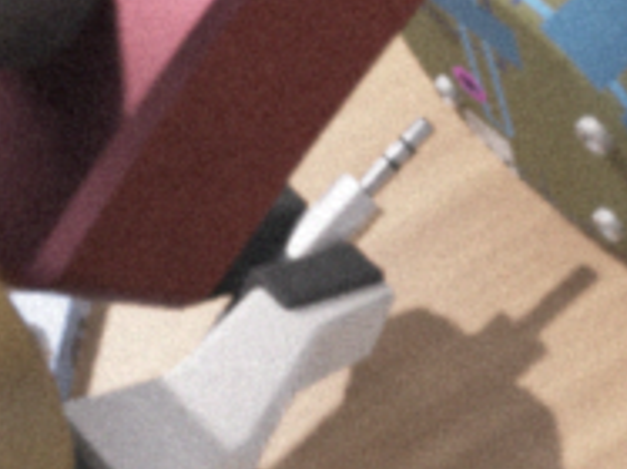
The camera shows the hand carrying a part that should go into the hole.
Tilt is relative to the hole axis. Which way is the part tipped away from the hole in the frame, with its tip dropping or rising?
rising
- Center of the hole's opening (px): [470, 84]
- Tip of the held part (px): [429, 122]
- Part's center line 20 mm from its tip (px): [336, 223]
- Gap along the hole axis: 8.5 mm
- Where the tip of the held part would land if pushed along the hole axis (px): [470, 84]
